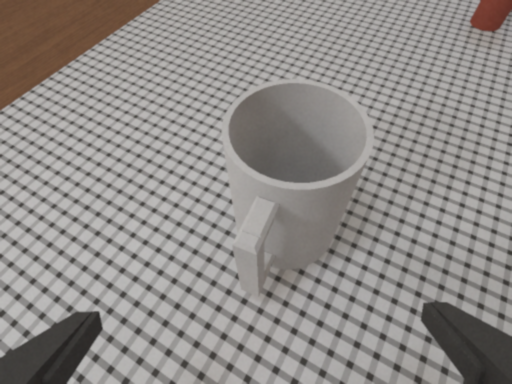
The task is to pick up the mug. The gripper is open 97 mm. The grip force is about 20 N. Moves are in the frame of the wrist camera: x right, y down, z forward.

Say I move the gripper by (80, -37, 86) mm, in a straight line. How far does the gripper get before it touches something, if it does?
About 61 mm

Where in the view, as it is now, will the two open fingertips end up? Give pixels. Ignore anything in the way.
(312, 194) and (479, 190)

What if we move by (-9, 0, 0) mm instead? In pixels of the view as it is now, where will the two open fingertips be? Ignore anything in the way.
(71, 319) and (390, 310)

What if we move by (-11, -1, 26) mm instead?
(106, 289) and (356, 283)

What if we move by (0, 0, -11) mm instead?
(82, 335) and (442, 326)

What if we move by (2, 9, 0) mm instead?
(108, 348) and (427, 339)

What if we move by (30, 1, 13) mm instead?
(205, 306) and (486, 298)

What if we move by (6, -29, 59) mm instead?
(172, 211) and (369, 205)

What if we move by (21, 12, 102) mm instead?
(214, 271) and (367, 267)

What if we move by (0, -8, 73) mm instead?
(168, 248) and (349, 243)
